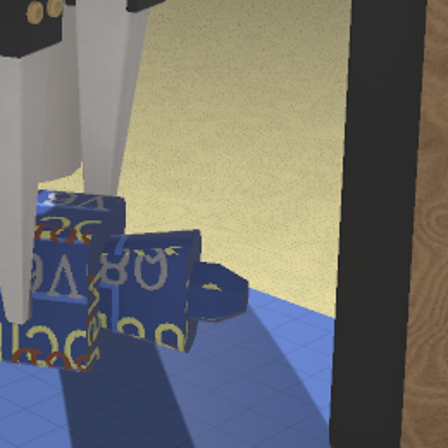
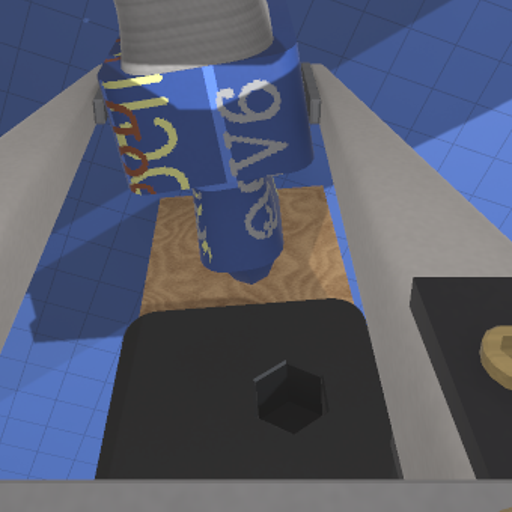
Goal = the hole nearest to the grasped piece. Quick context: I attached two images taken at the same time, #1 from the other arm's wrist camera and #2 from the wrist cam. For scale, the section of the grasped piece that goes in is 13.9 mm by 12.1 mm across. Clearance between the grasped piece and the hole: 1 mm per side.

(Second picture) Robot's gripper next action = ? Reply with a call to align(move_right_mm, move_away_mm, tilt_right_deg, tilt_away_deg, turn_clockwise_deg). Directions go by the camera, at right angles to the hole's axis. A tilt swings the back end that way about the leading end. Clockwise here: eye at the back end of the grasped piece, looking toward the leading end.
align(5.8, -7.9, 6, 0, -1)
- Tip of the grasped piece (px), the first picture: (246, 296)
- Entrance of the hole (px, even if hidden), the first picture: (367, 269)
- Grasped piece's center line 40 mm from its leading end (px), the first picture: (73, 278)
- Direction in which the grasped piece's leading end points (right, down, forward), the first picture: [0.98, 0.06, -0.16]
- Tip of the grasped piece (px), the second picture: (251, 271)
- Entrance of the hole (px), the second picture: (289, 395)
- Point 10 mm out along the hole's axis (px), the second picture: (287, 359)
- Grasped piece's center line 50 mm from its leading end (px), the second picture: (203, 45)
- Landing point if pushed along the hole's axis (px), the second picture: (260, 364)
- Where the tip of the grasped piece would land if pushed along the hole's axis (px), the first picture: (360, 313)

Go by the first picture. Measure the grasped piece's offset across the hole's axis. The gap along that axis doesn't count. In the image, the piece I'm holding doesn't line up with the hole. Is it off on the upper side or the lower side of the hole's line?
lower

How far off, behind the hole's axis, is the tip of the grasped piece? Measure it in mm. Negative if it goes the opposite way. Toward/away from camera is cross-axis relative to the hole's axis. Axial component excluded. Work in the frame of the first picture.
-2.5
